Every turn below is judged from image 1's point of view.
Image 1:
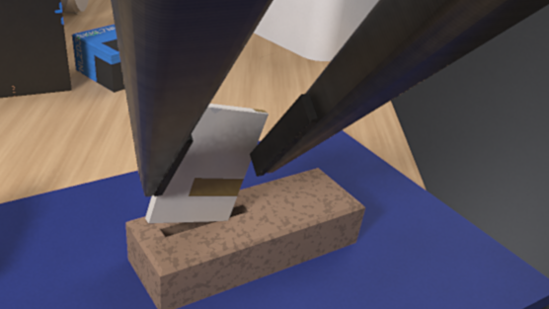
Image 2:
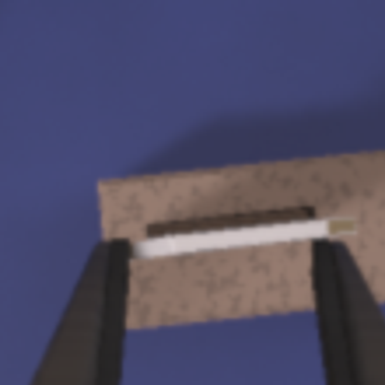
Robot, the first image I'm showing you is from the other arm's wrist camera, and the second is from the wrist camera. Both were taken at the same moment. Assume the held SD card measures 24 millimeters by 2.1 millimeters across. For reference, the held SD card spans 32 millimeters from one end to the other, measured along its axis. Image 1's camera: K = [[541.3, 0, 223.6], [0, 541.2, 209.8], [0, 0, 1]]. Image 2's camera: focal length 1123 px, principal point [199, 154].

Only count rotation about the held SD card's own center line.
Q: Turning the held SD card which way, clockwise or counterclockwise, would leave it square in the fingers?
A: Clockwise
